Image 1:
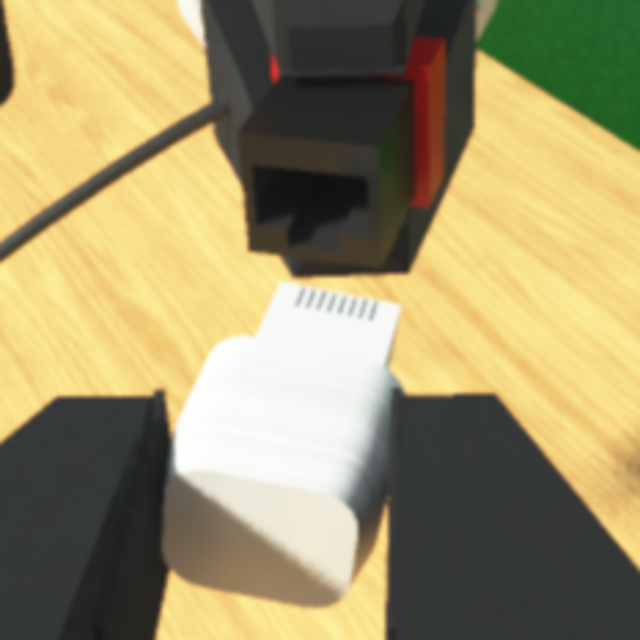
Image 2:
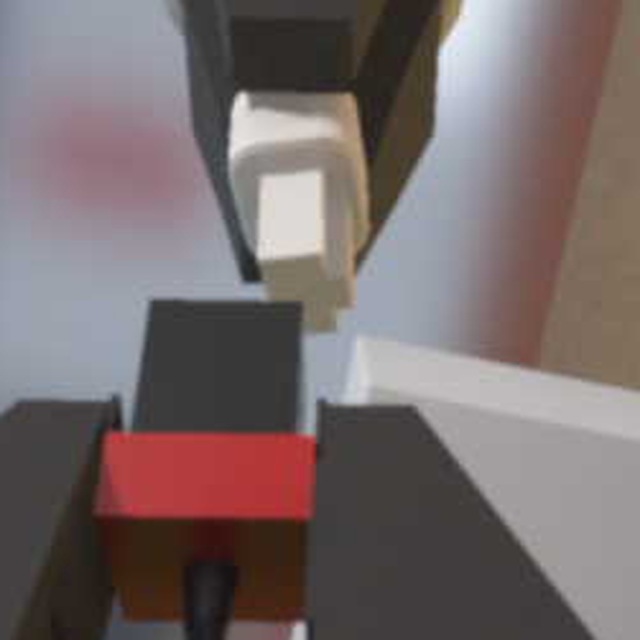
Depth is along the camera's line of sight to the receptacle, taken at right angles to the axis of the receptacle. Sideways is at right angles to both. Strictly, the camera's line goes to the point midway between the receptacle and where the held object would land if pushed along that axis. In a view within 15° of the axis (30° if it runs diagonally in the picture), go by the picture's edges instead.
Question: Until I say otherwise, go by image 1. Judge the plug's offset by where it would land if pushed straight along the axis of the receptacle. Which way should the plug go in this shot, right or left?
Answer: It should go left.
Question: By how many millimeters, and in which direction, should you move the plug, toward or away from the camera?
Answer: 2.5 mm toward the camera
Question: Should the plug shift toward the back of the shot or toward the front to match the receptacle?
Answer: Toward the front
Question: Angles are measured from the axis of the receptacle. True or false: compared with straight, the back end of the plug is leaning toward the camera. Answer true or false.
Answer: true
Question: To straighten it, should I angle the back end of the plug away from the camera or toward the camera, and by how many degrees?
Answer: Away from the camera, 4 degrees
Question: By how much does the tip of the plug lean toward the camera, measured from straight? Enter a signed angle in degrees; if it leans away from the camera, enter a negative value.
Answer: -4°
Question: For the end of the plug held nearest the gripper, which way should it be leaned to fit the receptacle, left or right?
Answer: left
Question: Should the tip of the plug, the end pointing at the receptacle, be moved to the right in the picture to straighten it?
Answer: Yes
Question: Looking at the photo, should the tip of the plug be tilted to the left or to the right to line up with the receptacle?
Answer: To the right.
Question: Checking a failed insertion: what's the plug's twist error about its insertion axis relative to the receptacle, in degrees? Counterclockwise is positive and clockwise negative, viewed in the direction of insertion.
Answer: -8°
